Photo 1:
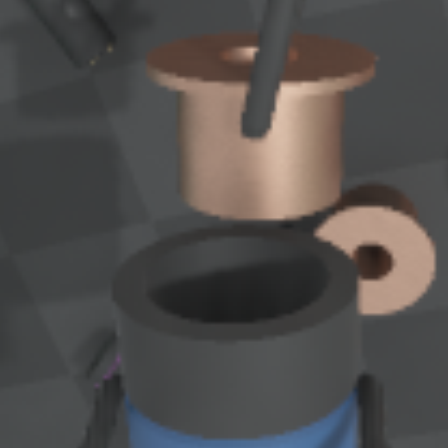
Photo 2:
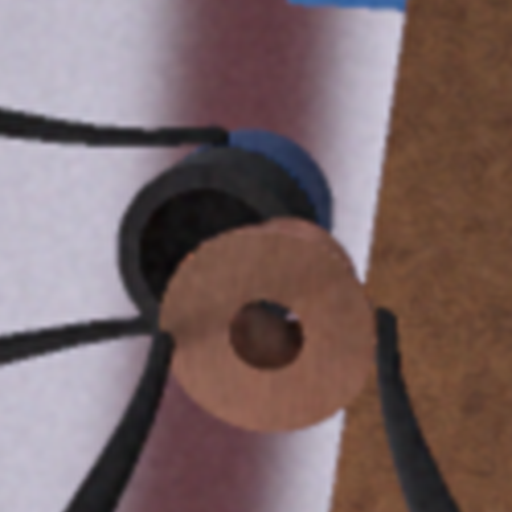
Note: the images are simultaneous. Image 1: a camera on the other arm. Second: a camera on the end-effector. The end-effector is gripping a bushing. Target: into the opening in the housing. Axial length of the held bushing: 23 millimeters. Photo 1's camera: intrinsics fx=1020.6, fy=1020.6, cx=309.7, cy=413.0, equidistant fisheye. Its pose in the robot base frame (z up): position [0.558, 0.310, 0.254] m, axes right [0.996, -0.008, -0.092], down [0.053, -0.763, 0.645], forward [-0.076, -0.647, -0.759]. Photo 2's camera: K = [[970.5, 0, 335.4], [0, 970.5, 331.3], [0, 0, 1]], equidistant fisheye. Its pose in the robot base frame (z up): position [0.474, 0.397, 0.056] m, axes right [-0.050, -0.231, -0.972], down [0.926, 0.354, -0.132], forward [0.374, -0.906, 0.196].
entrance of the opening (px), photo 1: [235, 276]
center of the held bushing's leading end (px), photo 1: [260, 189]
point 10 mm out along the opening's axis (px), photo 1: [233, 219]
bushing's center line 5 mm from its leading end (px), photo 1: [260, 161]
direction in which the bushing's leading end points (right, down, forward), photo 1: [-0.02, 0.83, 0.55]
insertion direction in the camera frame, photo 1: [0.00, 0.81, 0.58]
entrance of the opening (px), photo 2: [207, 259]
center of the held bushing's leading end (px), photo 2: [288, 287]
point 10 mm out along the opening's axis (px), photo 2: [193, 275]
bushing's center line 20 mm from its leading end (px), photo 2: [269, 328]
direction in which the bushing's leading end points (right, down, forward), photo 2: [0.11, -0.39, 0.92]
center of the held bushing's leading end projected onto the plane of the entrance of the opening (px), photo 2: [295, 275]
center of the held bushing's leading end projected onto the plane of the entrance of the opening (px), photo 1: [261, 229]

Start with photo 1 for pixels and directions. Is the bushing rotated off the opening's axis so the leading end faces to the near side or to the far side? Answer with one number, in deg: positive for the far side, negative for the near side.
-1.8

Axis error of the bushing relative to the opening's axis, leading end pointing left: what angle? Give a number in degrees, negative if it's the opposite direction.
1.5

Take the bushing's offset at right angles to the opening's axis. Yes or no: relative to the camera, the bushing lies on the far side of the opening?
Yes

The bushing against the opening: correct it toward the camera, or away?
toward the camera

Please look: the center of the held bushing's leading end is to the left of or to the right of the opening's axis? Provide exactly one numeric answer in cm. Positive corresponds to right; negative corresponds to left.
0.44

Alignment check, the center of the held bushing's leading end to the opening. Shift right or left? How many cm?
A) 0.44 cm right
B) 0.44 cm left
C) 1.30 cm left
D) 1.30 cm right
B

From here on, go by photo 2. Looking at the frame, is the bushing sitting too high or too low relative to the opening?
Too low
